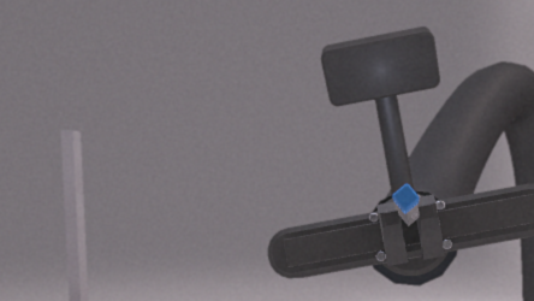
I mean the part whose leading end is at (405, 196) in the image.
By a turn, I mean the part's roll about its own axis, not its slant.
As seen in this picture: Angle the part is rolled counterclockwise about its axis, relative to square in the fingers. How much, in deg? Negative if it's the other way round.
+30

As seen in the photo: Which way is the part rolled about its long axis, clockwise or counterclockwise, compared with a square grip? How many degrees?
30° counterclockwise

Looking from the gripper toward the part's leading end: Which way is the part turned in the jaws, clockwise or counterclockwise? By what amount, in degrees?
30° clockwise

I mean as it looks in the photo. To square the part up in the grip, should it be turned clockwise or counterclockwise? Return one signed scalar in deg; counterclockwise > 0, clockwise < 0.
-30
